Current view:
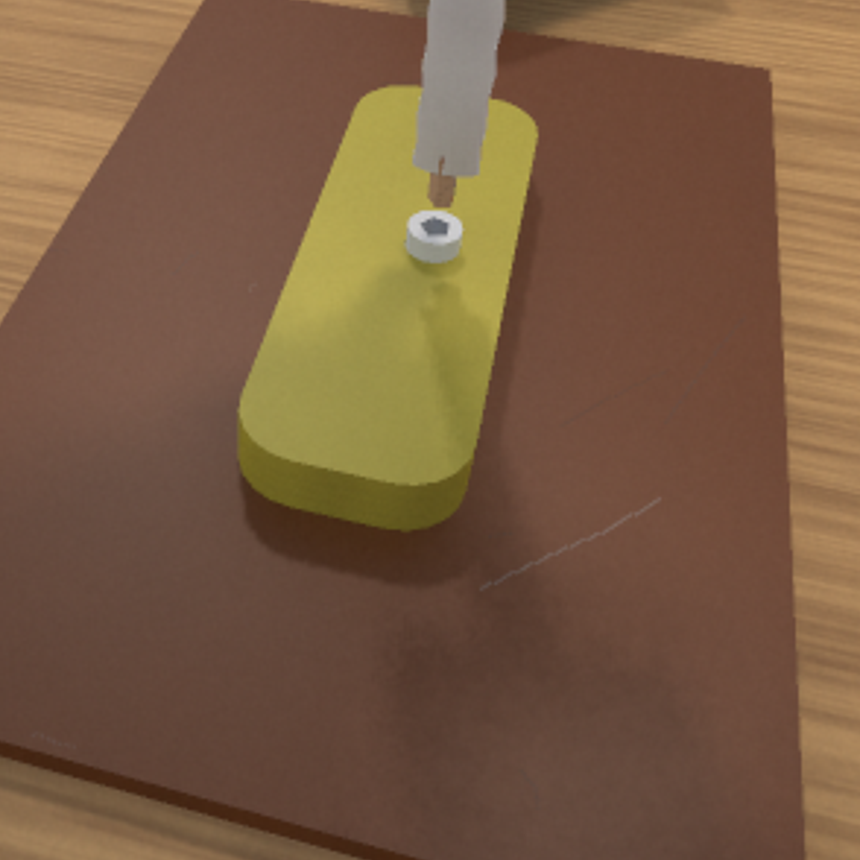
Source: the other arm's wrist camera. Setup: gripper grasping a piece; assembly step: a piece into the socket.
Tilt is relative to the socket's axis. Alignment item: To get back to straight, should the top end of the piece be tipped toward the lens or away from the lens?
The top end should be tipped 2° away from the lens.
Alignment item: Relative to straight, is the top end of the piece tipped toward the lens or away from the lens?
The top end is tipped 2° toward the lens.
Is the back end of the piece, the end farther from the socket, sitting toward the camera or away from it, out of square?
Toward the camera
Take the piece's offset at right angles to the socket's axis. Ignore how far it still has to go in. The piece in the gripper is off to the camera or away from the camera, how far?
To the camera, 1.3 mm.
